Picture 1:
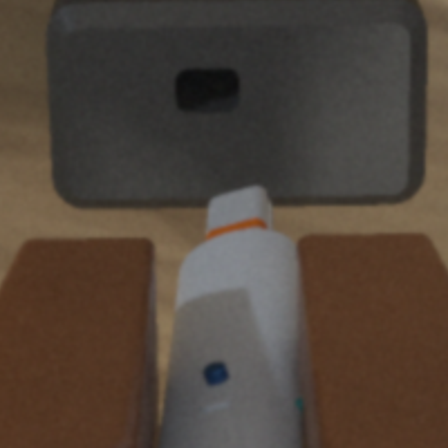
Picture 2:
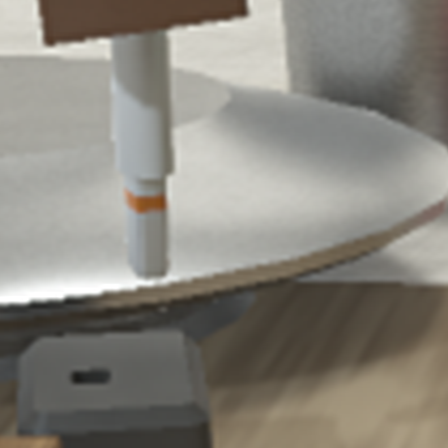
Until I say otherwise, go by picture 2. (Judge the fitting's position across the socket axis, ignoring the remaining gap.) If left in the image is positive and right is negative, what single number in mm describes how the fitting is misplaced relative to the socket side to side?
-5.9 mm
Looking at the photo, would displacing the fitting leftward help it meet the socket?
Yes
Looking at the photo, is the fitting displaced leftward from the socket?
No
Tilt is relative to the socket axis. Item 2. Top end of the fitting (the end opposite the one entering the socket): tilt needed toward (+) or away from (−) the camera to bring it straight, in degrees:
-2°
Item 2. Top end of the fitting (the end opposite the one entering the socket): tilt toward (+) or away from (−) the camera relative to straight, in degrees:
2°
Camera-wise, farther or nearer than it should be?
Farther
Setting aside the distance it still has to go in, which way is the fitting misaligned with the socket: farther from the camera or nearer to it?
Farther
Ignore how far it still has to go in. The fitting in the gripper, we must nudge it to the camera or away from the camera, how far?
To the camera, 2.6 mm.
